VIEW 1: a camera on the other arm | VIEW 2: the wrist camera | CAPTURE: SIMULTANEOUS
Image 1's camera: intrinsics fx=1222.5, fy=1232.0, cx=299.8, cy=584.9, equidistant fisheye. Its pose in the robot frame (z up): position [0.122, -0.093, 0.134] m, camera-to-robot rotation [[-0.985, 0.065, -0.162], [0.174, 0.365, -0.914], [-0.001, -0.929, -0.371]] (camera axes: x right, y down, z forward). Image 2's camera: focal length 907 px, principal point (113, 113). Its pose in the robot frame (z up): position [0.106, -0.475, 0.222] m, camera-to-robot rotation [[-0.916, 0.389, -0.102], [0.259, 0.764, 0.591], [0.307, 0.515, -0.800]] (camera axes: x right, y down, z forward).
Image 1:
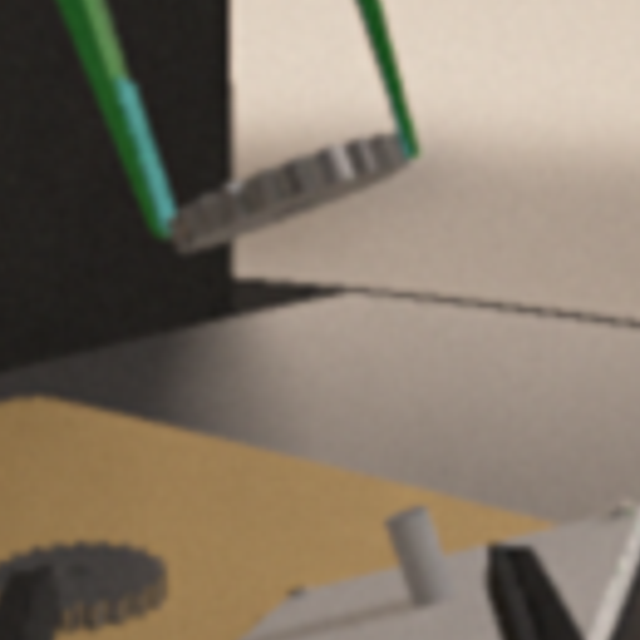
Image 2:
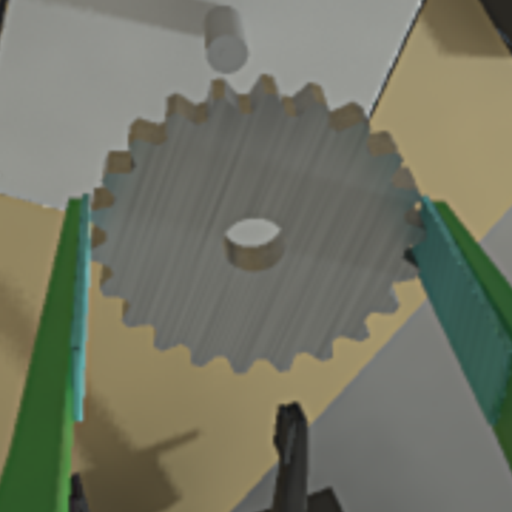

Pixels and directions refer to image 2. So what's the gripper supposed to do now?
It's lined up and straight, so guide it straight on.
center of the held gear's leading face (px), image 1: (294, 208)
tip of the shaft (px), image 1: (405, 514)
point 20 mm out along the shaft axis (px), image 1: (375, 431)
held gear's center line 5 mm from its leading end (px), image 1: (285, 187)
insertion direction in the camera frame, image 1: [0.35, 0.91, 0.21]
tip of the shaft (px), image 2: (227, 54)
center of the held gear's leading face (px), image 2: (251, 220)
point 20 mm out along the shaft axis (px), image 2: (232, 89)
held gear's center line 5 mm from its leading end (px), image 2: (253, 237)
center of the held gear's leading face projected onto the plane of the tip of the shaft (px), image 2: (227, 54)
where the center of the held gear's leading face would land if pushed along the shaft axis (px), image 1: (405, 514)
